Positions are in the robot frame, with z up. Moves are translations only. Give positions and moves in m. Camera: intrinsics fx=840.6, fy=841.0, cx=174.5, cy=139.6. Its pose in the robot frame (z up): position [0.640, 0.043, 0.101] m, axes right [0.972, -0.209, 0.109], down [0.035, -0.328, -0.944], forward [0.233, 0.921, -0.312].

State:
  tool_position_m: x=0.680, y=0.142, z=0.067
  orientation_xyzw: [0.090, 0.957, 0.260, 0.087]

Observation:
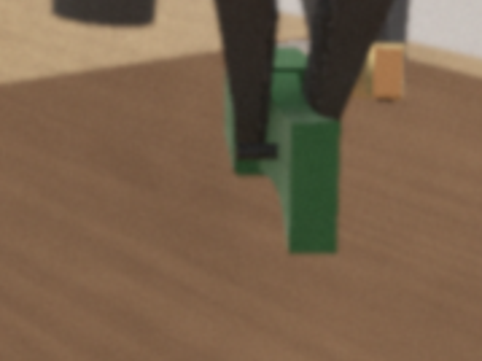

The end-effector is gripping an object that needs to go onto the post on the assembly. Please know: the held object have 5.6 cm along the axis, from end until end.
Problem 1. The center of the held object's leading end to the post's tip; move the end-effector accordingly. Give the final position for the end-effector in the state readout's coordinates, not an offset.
x=0.707, y=0.153, z=0.069
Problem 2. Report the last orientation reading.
[0.090, 0.957, 0.260, 0.087]
